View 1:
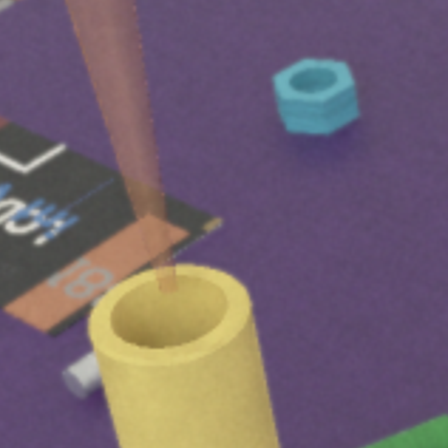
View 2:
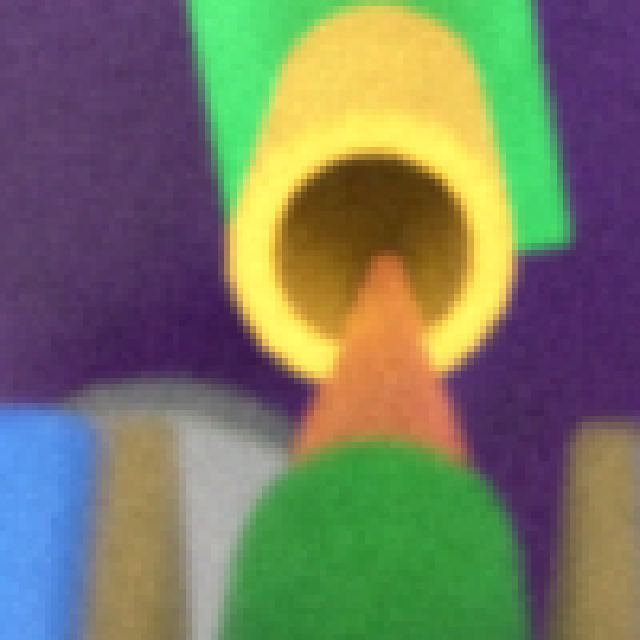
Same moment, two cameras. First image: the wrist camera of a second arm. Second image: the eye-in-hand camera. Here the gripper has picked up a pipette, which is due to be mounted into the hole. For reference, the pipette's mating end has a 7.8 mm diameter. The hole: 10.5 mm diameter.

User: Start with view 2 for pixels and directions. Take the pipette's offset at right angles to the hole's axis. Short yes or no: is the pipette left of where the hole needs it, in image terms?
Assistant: No

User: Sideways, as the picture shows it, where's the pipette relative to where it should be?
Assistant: Too far right
